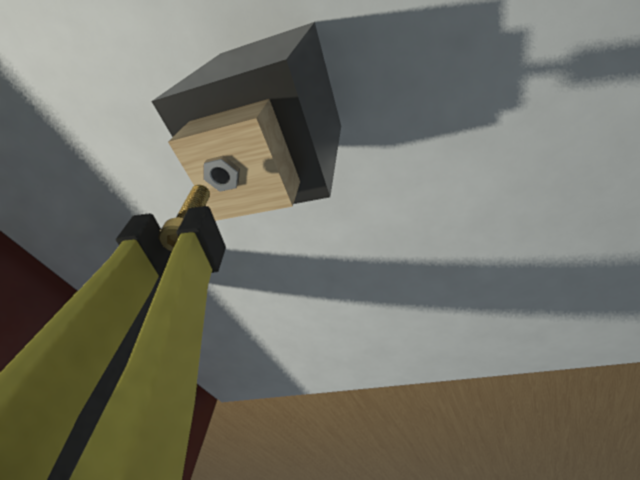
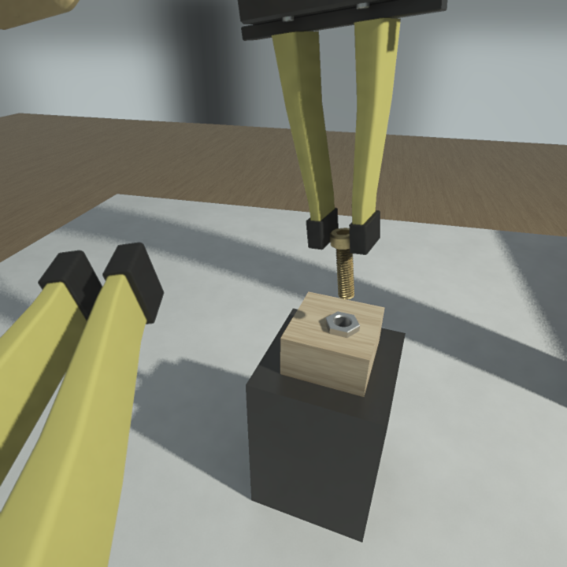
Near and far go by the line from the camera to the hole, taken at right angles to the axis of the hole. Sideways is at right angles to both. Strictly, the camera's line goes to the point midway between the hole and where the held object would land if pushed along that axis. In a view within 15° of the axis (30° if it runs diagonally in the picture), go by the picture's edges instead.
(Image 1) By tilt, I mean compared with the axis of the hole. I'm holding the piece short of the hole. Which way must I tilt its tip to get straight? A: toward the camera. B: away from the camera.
A
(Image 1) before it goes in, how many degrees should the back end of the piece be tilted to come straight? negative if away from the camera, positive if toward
-6°
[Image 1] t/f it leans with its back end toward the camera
true
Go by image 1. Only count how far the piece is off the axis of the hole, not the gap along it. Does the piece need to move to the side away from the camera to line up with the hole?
Yes
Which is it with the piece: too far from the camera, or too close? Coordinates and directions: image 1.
Too close to the camera, 1.2 mm.
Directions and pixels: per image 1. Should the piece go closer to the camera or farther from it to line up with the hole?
Farther
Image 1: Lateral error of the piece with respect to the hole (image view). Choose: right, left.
Left
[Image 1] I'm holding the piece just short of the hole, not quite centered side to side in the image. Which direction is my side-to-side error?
Leftward.
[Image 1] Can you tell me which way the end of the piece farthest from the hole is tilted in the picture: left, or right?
Right
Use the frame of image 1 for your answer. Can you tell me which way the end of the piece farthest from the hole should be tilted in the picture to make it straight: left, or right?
Left
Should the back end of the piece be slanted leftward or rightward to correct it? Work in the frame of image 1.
It should be slanted leftward.
